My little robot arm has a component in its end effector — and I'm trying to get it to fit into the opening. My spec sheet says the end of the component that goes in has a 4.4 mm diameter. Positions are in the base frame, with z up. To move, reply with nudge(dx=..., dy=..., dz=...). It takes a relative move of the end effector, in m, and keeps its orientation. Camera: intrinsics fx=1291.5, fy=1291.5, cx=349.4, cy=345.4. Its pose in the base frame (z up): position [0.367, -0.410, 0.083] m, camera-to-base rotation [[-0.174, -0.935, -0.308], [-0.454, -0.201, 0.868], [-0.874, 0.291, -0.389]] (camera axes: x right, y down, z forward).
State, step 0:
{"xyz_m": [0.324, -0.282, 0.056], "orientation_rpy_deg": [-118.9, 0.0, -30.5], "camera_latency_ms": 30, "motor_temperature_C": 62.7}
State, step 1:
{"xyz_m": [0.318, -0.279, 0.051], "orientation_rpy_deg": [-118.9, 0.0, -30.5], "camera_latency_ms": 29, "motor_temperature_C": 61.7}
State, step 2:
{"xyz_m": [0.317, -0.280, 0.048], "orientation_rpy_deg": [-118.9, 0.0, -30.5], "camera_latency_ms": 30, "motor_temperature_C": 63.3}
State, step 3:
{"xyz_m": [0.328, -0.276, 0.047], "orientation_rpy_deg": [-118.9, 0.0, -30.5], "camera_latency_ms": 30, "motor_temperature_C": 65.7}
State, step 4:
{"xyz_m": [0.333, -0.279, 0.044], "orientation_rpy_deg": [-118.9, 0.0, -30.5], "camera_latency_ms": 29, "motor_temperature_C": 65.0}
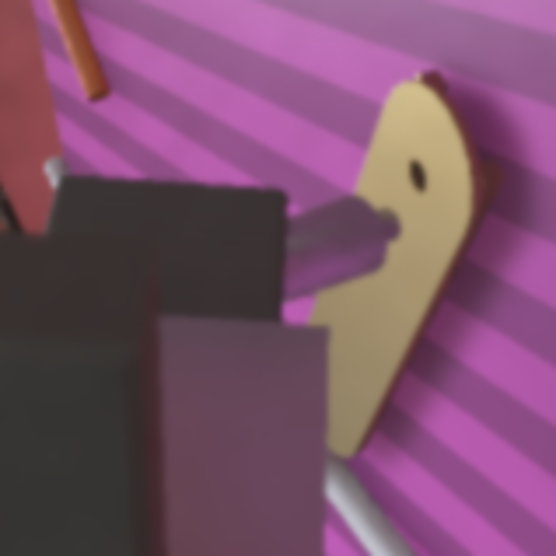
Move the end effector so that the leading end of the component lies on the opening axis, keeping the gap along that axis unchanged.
nudge(dx=0.003, dy=0.009, dz=0.000)
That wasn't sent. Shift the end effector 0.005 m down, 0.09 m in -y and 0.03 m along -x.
nudge(dx=-0.030, dy=-0.090, dz=-0.005)
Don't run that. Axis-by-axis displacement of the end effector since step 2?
[0.016, 0.001, -0.004]
